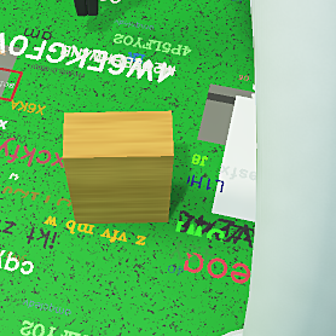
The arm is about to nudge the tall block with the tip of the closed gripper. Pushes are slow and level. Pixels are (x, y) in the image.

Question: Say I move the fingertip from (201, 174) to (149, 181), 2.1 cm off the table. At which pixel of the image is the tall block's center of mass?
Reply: (120, 171)

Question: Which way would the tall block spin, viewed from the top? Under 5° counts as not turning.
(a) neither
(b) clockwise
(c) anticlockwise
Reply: a
